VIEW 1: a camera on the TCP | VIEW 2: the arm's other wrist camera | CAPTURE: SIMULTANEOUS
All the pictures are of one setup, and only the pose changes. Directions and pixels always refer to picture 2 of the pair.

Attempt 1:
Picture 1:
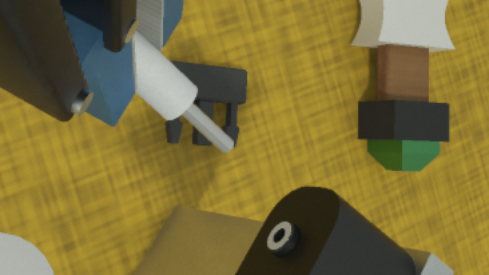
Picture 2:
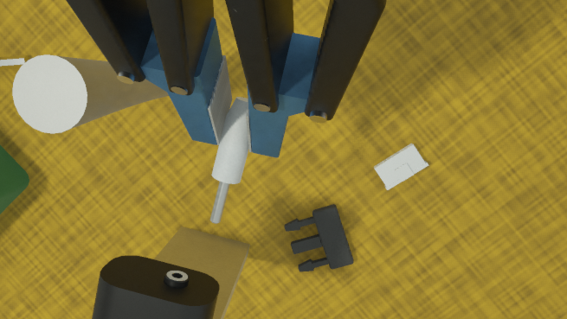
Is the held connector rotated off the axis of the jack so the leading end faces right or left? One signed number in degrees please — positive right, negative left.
-1.8

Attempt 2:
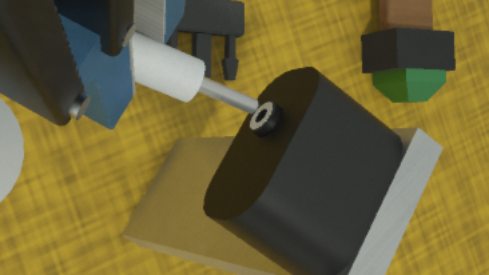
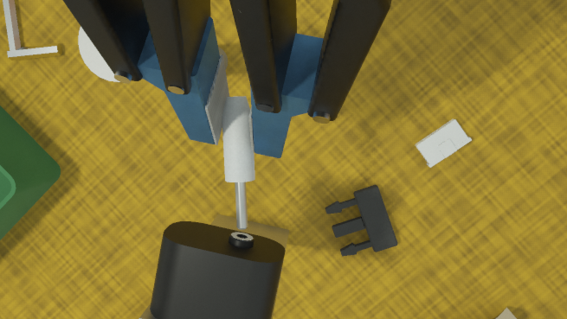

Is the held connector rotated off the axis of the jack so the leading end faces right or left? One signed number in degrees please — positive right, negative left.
13.6

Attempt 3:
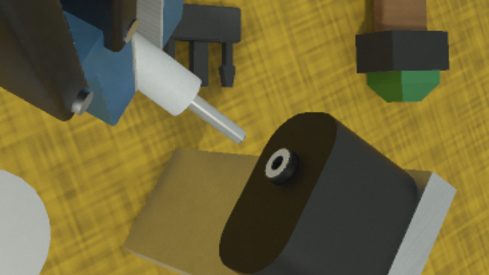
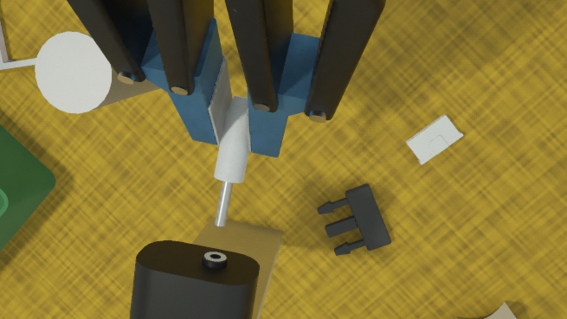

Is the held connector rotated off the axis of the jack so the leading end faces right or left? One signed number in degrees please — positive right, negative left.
-2.8
